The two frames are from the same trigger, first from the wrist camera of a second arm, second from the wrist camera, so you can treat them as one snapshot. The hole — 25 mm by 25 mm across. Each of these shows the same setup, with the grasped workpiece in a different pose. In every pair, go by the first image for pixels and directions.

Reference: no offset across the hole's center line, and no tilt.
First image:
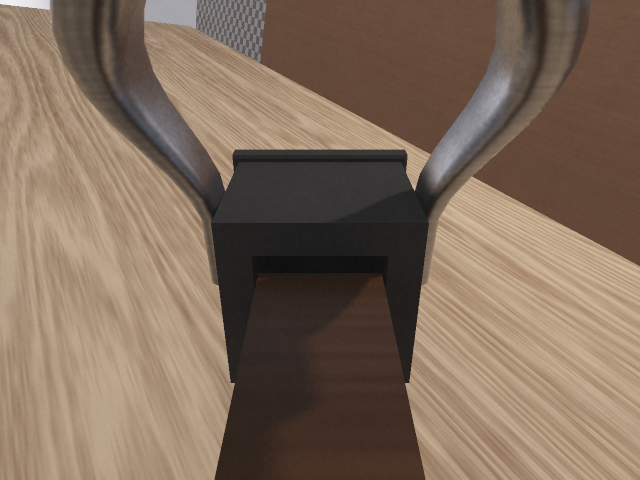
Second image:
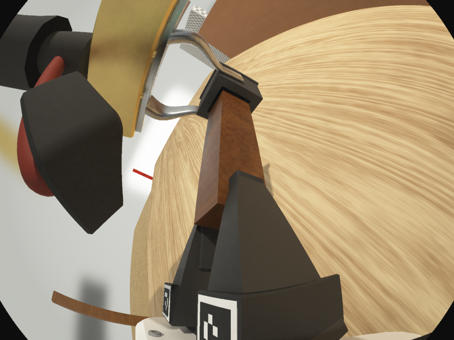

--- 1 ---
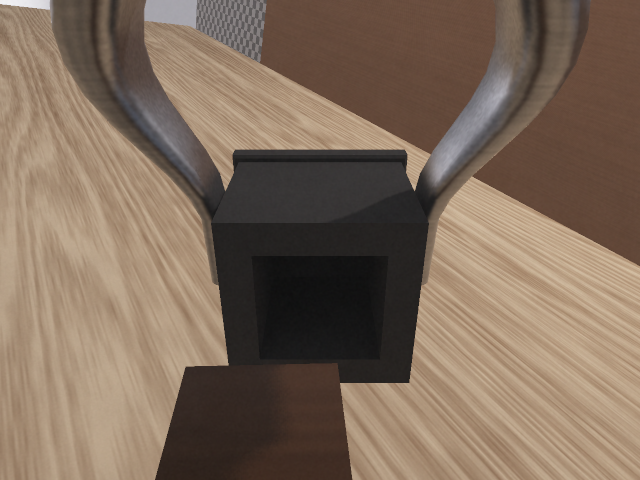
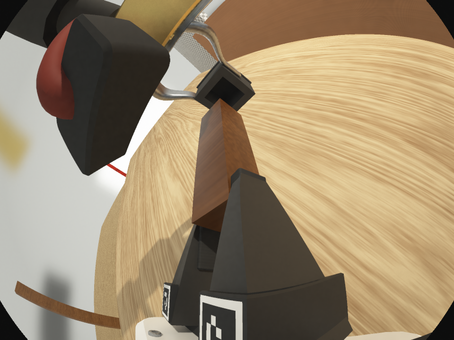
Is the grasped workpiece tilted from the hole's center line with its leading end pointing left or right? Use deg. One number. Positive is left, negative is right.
3
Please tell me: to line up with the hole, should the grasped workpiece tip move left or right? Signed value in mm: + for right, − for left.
8
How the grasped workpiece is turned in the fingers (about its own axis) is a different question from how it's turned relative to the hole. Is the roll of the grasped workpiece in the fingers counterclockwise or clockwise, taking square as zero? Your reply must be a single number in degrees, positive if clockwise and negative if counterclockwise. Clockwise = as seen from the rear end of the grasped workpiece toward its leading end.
13

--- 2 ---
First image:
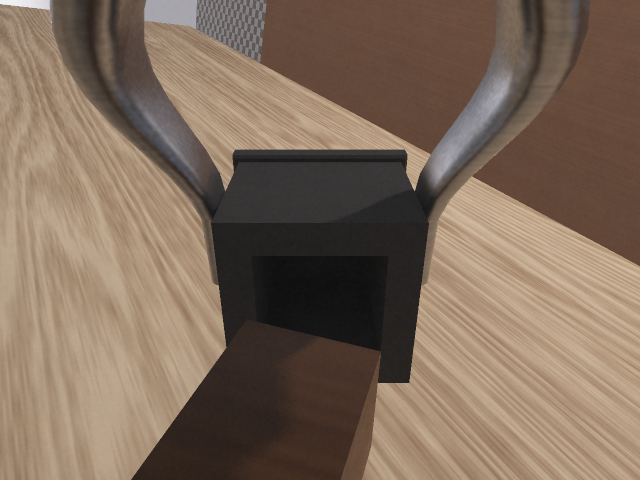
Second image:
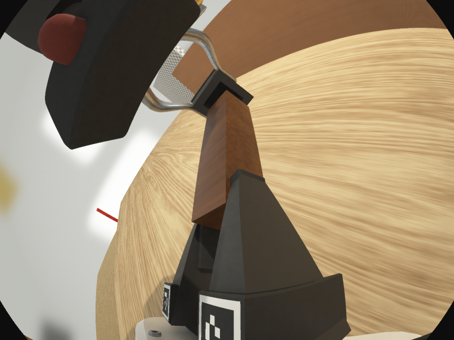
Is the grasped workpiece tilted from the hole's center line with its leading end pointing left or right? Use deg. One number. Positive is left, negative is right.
-19
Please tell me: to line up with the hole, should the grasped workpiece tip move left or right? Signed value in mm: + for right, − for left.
1
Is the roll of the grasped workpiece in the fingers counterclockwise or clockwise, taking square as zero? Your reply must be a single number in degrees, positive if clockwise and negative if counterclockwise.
10

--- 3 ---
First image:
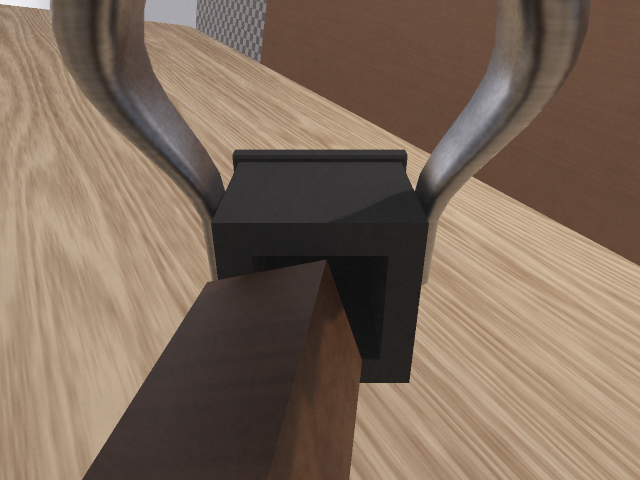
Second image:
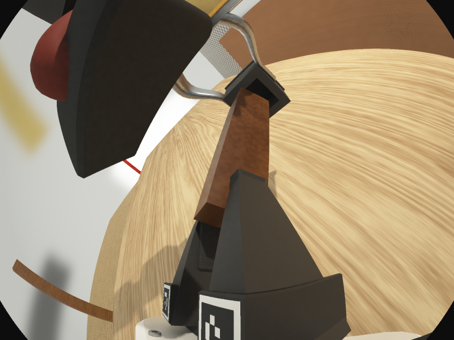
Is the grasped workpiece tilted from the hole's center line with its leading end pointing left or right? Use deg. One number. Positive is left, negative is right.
-9
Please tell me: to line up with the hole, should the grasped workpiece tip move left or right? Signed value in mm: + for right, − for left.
6
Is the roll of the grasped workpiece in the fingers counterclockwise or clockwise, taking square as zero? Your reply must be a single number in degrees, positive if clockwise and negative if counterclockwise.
-6

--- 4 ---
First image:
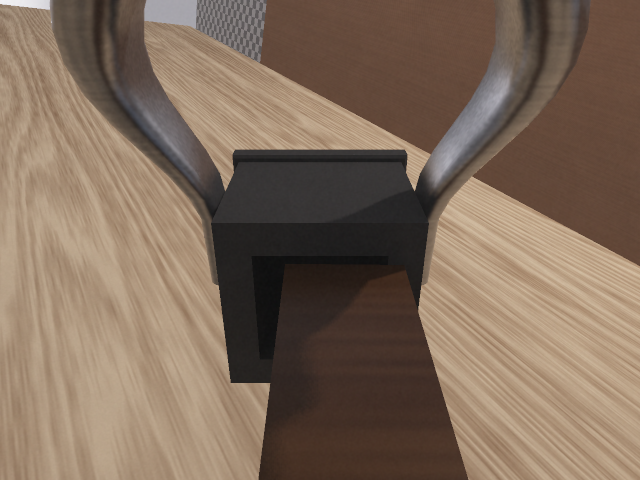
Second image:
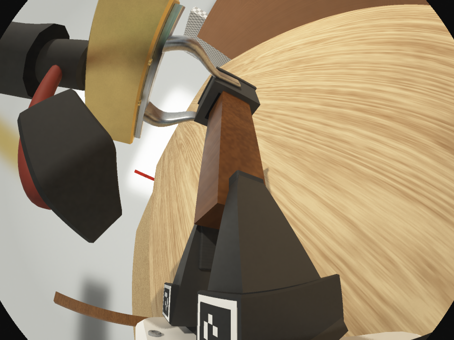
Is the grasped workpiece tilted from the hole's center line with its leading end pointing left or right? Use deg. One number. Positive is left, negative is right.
0
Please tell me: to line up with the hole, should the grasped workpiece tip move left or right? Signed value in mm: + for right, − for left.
-4
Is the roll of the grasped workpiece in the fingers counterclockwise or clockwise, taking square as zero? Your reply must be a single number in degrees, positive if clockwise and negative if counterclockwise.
0

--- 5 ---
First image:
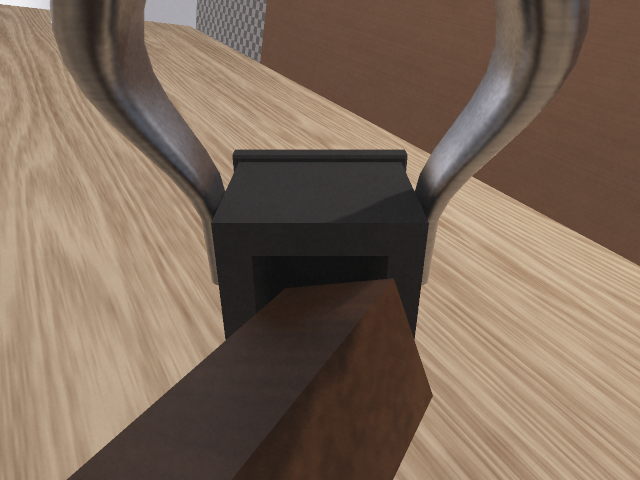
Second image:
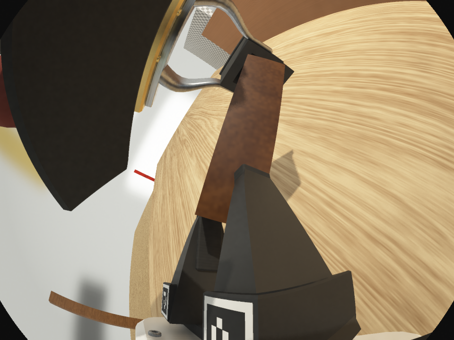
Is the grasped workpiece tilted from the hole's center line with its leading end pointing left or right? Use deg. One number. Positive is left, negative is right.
-30
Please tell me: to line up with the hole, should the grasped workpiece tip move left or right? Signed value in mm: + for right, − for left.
-6
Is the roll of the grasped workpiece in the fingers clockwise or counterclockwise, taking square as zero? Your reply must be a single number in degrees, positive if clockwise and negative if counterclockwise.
-23
